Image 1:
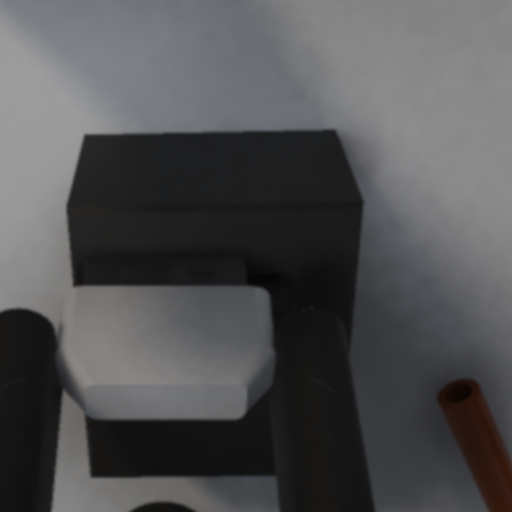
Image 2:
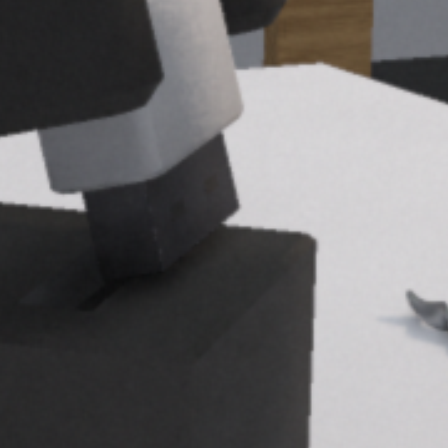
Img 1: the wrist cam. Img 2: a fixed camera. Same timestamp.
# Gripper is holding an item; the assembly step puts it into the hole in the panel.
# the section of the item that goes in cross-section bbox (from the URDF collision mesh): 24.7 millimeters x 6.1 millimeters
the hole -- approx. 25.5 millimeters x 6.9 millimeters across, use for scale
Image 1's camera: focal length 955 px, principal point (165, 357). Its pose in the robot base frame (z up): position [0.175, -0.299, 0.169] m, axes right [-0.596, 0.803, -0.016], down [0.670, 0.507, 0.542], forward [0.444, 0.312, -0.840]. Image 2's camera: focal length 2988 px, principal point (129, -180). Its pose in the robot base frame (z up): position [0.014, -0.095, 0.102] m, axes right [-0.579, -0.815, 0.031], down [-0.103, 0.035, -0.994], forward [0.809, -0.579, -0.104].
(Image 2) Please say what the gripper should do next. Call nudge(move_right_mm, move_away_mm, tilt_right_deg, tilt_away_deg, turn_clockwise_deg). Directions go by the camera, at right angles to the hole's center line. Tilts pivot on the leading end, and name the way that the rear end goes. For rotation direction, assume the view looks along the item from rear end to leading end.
nudge(-7.1, -6.8, 15, -4, -2)
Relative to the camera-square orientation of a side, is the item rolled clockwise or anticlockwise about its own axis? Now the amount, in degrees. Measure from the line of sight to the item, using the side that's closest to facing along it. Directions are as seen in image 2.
clockwise, 20 deg
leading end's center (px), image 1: (165, 269)
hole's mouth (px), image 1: (219, 293)
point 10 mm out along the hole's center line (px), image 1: (221, 324)
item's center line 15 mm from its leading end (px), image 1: (165, 339)
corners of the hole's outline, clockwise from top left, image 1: (139, 275), (299, 272), (297, 310), (141, 312)
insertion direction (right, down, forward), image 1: [0.02, -0.54, 0.84]
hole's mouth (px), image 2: (96, 273)
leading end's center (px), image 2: (174, 245)
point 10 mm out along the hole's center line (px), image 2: (100, 165)
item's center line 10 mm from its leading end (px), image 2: (150, 141)
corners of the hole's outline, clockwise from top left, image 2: (16, 303), (101, 237), (171, 245), (91, 311)
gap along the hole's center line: 1 mm
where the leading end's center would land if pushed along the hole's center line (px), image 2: (174, 256)
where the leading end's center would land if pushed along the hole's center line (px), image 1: (165, 266)
